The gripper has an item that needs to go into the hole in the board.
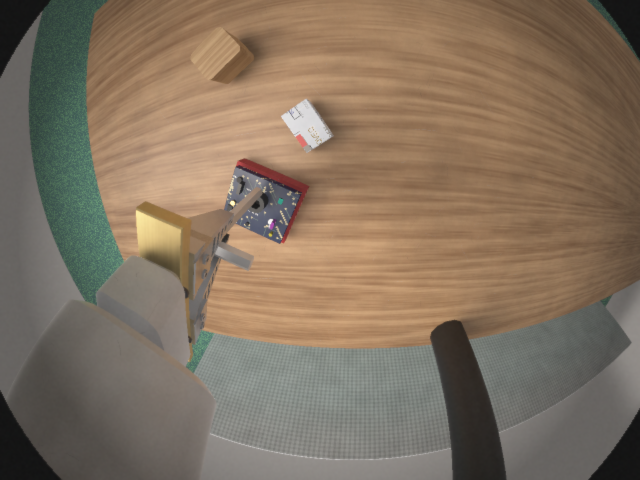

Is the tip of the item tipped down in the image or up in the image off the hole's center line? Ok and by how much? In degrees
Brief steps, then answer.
Tip at [257, 191]
30 mm back along its center line: [243, 206]
If it were straight, that would be at [243, 203]
The difference has a component of 3.1 px down in the image
At about 1.27 px/mm, that's 3.1 / 1.27 = 2.4 mm
Its back end leans asin(2.4 / 30) = 5° that way, so its tip points up in the image
Answer: up, 5 deg

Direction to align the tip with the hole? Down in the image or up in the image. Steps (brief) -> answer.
Tip at [257, 191], hole at [255, 204]
Gap along the axis ≈ 2.4 mm
Pushed straight in, it lands at [258, 190]
Its miss has a component of 13.5 px up in the image
Scale that way ≈ 1.08 px/mm
Offset = 13.5 / 1.08 = 12.5 mm
Answer: down

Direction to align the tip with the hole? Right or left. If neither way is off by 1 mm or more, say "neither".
left

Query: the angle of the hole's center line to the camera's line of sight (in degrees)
30 deg

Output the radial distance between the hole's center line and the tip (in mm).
13.4 mm
